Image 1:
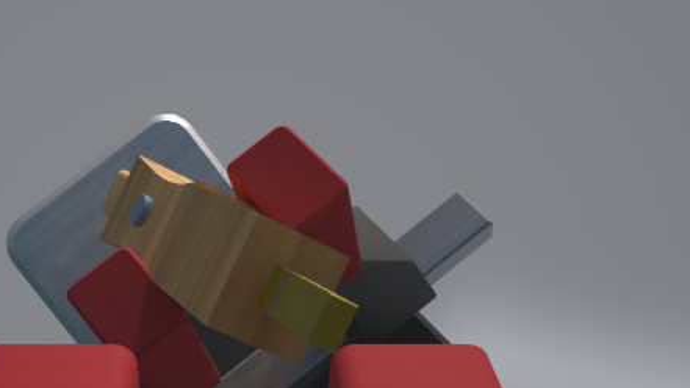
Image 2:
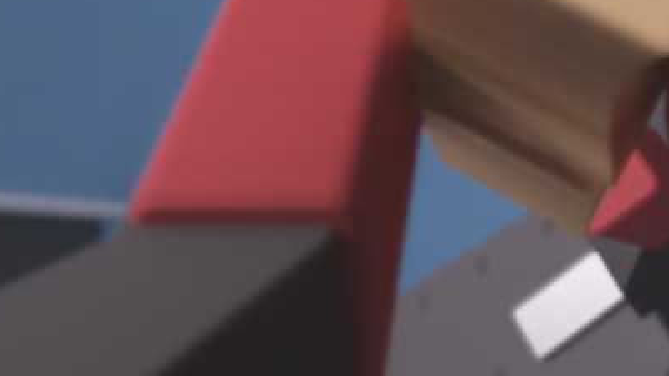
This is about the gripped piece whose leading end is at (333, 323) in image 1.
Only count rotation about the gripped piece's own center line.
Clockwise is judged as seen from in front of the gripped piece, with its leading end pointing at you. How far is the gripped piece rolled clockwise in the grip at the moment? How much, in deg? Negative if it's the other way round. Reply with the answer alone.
-28

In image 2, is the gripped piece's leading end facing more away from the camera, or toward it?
Away

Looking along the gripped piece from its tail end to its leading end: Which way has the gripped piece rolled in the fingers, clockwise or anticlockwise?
Clockwise
